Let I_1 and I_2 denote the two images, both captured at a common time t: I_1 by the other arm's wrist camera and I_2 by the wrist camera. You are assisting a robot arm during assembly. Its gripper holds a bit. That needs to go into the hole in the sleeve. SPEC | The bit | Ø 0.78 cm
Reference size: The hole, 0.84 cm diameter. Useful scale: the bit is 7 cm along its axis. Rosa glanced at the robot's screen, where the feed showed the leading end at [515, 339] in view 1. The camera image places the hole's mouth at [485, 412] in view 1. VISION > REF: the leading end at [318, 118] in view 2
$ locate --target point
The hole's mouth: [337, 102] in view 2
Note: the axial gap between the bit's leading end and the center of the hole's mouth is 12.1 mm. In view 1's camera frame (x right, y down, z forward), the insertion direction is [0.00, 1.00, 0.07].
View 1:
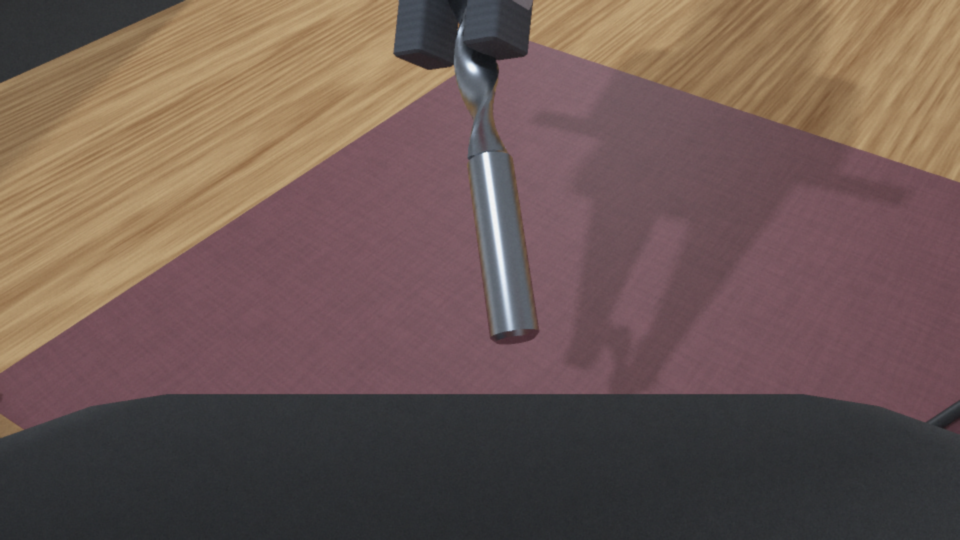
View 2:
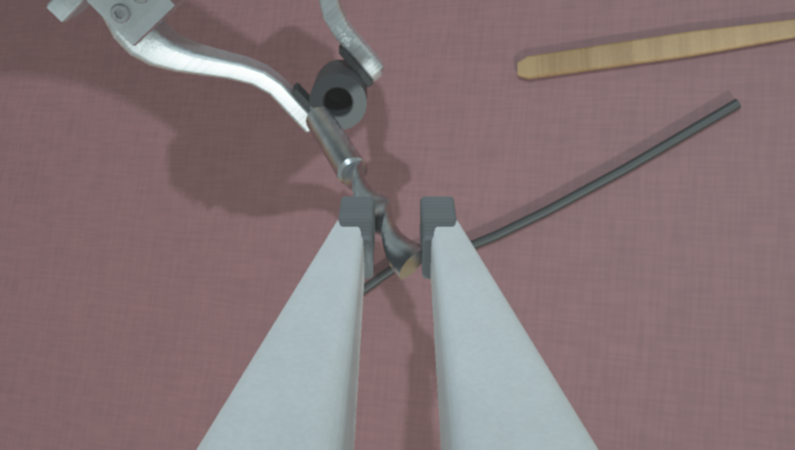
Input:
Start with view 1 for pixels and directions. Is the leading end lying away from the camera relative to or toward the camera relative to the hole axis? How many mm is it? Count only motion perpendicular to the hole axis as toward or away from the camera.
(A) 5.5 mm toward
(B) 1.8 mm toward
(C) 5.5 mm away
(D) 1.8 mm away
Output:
B
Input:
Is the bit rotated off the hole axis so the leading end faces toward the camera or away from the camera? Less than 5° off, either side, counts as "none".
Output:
Toward
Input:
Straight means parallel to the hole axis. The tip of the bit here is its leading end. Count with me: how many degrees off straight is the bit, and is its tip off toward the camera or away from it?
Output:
21 degrees, toward the camera.
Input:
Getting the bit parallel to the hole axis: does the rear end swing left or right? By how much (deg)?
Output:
Right, 8°
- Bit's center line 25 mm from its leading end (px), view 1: [494, 193]
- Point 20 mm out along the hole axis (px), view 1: [485, 288]
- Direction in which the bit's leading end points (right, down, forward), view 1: [0.13, 0.95, -0.30]
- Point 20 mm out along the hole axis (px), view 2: [334, 120]
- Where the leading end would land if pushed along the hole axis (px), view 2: [321, 108]
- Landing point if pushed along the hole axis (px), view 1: [515, 416]
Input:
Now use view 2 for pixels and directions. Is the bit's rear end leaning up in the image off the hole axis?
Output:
No
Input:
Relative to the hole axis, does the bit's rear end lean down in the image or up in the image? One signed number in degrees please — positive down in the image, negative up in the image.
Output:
11
